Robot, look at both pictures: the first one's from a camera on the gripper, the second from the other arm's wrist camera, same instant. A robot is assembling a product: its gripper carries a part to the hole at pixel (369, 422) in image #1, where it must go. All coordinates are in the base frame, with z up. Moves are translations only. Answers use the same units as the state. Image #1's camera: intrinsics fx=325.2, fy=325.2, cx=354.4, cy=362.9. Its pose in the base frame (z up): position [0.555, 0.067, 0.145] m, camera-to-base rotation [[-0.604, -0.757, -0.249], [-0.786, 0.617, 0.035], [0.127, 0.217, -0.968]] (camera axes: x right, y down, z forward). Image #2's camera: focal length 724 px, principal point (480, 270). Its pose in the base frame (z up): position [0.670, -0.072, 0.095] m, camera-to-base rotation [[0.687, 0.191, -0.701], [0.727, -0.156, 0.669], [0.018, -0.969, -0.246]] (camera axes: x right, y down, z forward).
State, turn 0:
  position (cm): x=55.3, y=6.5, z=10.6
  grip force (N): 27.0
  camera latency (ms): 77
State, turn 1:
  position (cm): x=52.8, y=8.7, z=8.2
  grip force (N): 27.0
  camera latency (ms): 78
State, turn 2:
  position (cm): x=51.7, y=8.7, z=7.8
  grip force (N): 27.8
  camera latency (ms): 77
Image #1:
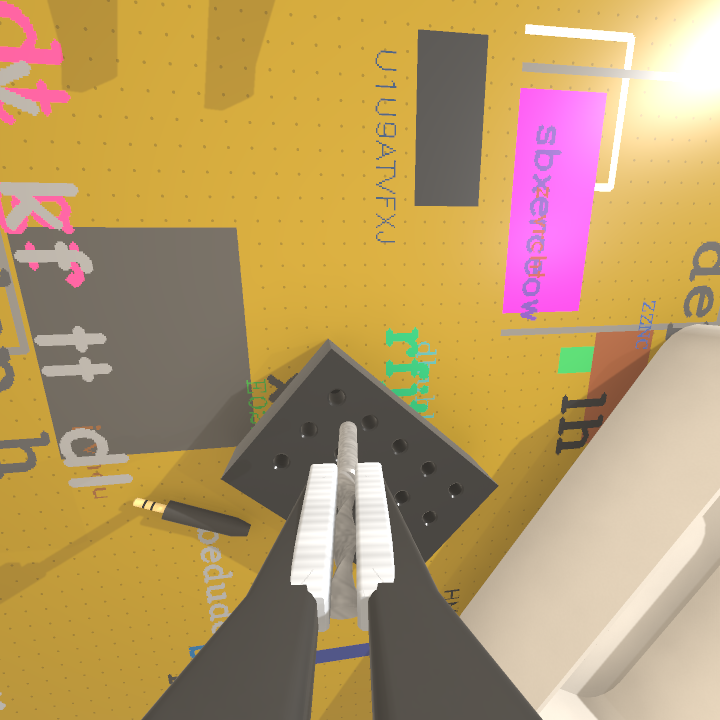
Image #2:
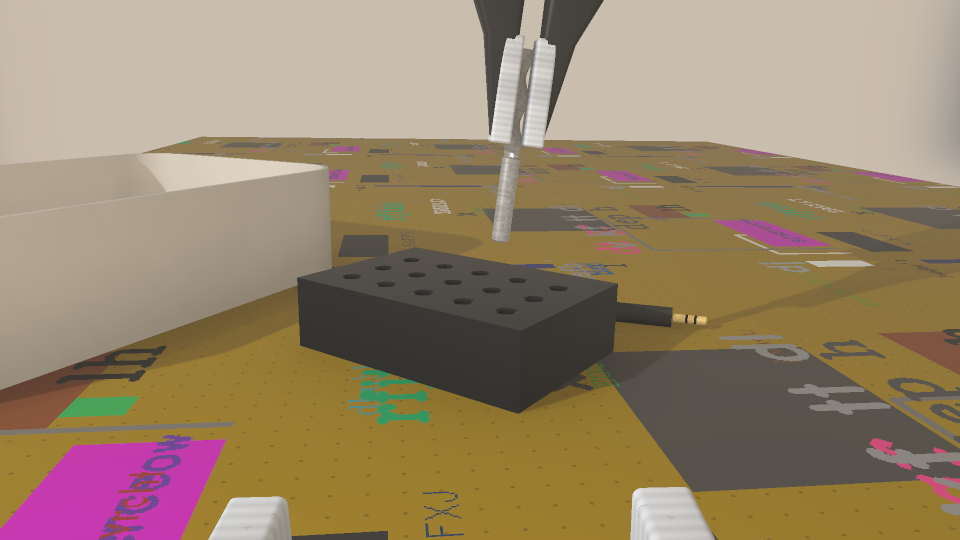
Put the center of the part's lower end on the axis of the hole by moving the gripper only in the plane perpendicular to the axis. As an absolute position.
x=50.4, y=8.3, z=7.8

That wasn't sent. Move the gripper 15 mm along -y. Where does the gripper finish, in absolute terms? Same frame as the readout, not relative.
x=51.7, y=7.2, z=7.8

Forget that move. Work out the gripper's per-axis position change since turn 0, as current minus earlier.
x=-3.6, y=2.2, z=-2.8

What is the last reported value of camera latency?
77 ms
